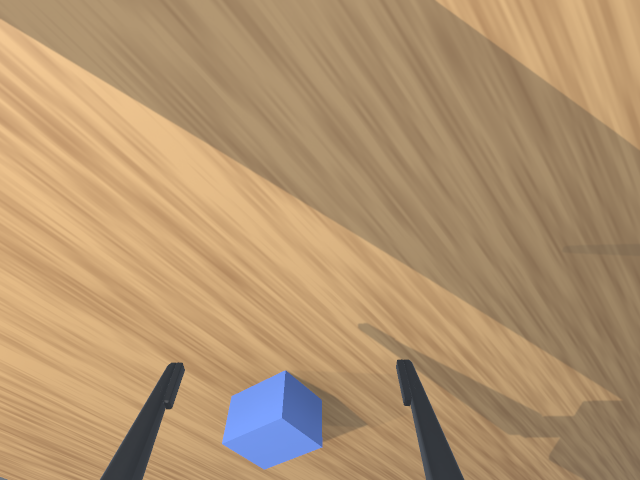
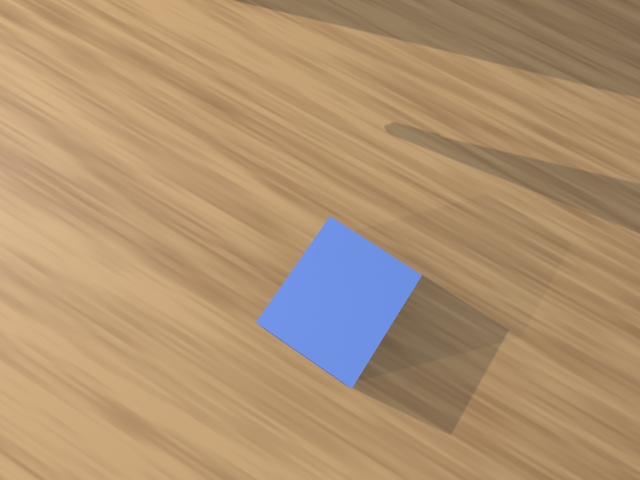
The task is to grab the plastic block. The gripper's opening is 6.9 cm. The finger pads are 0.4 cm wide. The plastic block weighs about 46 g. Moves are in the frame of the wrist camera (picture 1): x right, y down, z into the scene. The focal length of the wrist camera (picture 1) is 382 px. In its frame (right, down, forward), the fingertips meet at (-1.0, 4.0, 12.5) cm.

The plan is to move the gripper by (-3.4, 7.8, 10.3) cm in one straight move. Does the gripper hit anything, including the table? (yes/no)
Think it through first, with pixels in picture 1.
Path of the gripper's tip: (290, 364) to (247, 439)
Height above the table: 6.8 cm to 2.6 cm
After 12.2 cm, a finger hits the plastic block at (310, 438).
Answer: yes
